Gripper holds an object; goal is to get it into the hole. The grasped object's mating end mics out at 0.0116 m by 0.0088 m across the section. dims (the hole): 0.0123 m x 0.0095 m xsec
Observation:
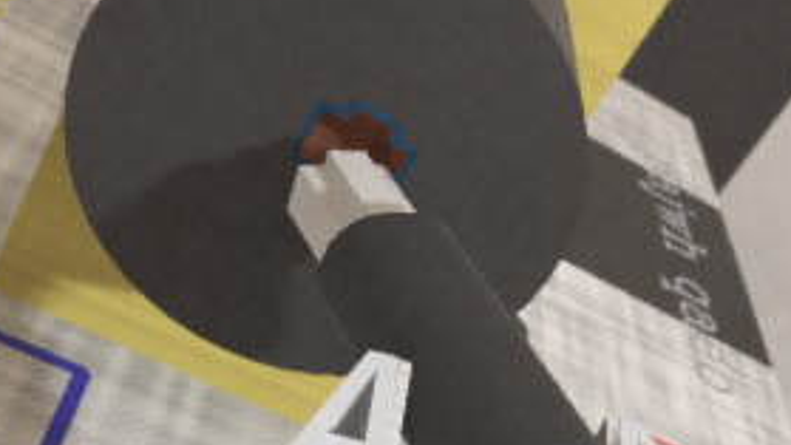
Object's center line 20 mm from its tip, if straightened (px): (317, 265)
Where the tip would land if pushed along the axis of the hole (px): (338, 171)
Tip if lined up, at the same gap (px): (351, 168)
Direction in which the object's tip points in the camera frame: [-0.48, -0.66, 0.58]

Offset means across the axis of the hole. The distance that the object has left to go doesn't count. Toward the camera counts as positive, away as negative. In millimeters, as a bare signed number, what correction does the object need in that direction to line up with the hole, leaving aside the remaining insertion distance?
3.0

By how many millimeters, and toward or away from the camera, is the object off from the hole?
3.0 mm away from the camera.
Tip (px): (335, 186)
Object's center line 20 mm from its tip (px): (399, 285)

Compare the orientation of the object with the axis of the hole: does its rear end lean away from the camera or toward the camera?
Away
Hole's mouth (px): (354, 154)

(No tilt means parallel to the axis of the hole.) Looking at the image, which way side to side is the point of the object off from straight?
Left

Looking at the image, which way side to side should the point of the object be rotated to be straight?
Right
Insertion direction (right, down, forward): [-0.04, -0.56, 0.82]

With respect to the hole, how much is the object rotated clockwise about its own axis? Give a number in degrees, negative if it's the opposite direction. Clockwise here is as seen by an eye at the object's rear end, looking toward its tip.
-13

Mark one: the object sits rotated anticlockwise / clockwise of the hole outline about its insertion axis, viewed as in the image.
anticlockwise
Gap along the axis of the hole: 4.1 mm
